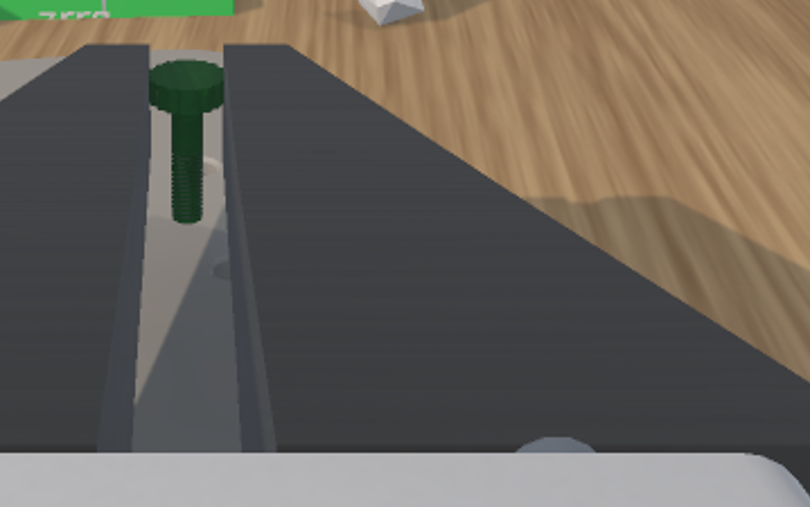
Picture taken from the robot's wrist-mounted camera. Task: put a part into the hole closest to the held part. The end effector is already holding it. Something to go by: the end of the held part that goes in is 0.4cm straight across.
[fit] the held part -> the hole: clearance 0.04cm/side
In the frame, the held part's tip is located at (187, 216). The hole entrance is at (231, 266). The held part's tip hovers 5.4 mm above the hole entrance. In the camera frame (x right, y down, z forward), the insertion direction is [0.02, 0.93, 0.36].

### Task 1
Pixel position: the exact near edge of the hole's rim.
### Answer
(232, 277)

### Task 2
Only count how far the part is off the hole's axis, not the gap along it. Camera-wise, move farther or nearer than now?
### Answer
Nearer

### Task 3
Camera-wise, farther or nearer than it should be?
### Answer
Farther

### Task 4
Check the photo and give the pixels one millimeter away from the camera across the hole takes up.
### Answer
4.4

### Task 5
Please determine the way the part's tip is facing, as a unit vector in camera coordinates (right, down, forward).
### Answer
[0.00, 0.94, 0.35]

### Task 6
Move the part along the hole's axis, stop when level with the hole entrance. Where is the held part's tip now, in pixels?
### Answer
(188, 254)

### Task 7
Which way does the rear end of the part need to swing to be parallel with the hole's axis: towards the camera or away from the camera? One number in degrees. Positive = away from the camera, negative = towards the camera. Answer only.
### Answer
0

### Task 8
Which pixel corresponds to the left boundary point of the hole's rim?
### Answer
(212, 267)

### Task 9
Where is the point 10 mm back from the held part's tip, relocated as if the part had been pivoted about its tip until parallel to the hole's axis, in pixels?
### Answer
(185, 145)

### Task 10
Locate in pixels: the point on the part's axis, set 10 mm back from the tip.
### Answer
(187, 145)

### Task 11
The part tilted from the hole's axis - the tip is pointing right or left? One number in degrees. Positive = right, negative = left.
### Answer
-1

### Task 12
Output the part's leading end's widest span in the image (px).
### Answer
32

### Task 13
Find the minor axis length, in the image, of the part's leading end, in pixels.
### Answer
16

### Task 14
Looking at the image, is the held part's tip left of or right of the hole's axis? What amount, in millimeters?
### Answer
5.5 mm left

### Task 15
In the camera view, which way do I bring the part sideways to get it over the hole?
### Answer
To the right
